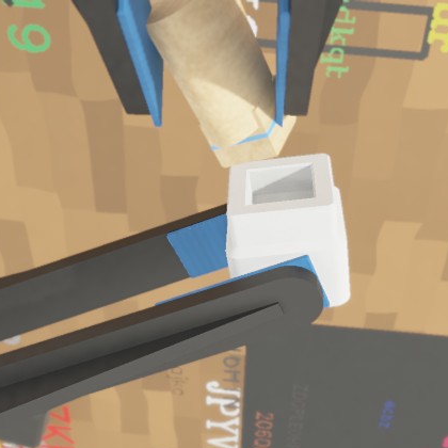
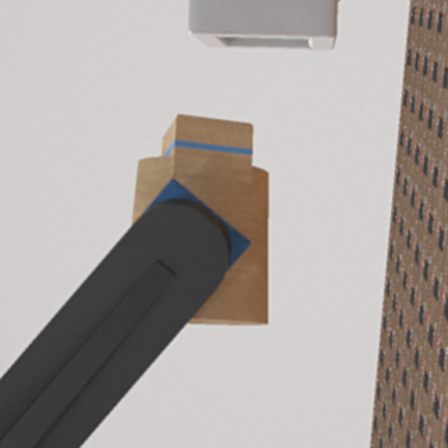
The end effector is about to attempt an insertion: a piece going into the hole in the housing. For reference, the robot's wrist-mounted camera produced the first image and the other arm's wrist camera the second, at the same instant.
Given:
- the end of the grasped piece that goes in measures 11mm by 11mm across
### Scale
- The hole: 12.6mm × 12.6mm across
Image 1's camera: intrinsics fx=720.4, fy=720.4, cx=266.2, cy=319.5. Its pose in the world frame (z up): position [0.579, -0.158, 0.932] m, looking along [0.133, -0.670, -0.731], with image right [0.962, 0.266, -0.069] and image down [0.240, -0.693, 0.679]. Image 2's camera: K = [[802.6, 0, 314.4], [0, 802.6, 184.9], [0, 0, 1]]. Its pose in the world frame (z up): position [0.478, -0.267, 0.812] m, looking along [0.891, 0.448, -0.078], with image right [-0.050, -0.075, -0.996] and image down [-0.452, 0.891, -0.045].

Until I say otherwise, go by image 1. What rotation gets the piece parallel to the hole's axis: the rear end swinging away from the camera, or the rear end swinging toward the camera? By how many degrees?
toward, 1 deg
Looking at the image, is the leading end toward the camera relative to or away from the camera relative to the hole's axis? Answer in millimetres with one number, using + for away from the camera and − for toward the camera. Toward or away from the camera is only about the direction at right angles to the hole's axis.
-8
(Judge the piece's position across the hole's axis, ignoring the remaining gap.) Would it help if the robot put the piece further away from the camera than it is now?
Yes
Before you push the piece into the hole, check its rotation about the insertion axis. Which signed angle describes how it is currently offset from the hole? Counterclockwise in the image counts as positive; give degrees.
-20°
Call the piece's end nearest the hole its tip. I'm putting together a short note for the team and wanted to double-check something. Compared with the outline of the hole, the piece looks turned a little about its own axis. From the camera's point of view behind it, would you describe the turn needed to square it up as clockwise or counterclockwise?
Counterclockwise
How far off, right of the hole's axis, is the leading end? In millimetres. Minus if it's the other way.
-3
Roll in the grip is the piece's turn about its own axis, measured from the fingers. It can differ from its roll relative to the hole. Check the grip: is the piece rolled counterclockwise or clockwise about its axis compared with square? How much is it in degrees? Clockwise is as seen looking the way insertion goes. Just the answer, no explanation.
clockwise, 20 deg
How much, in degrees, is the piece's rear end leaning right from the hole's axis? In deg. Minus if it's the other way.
-17
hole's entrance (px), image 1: (280, 183)
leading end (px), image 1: (260, 144)
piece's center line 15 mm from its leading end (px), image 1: (221, 67)
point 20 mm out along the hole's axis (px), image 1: (267, 84)
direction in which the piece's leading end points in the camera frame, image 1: [0.41, 0.69, 0.60]
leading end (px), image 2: (207, 128)
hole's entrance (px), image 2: (266, 42)
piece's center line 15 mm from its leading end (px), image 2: (201, 229)
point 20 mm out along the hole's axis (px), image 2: (263, 178)
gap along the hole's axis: 13 mm
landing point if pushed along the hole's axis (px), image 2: (208, 39)
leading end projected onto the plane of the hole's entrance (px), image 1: (269, 207)
